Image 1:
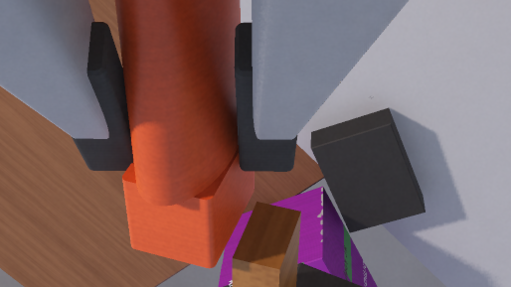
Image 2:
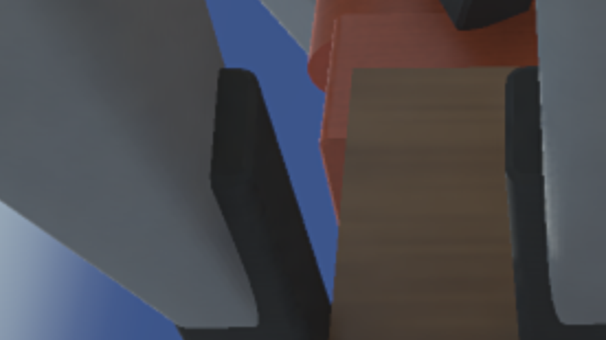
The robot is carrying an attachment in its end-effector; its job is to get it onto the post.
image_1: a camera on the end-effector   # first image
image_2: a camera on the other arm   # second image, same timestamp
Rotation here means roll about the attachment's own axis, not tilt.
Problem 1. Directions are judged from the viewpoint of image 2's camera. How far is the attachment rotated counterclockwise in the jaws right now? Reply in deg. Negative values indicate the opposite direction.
+18.8
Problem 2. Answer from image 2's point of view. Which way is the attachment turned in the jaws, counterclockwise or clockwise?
Counterclockwise
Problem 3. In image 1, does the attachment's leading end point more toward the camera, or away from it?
Away
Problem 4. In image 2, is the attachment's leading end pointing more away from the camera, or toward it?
Toward
